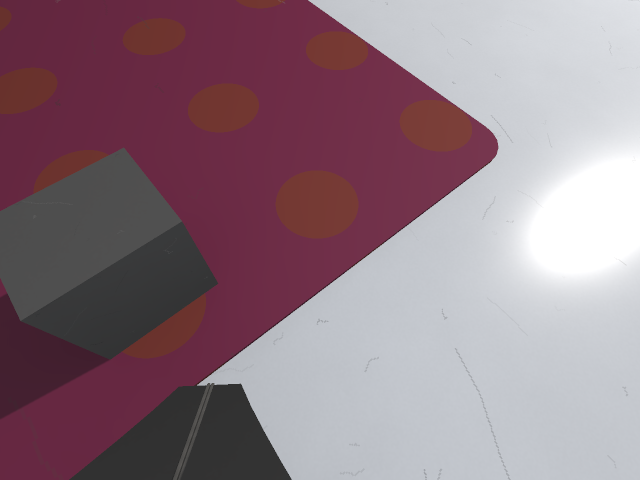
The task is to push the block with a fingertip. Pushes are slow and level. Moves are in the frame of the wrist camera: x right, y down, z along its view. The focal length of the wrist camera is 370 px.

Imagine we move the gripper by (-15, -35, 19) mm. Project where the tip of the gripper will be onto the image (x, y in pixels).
(179, 243)

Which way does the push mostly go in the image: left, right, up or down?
up

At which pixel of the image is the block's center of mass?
(116, 258)

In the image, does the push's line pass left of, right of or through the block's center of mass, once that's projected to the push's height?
Right of it

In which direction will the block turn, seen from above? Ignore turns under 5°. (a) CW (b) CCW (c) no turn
b

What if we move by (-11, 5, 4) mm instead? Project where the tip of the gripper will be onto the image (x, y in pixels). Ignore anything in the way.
(169, 425)

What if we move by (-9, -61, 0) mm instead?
(170, 119)
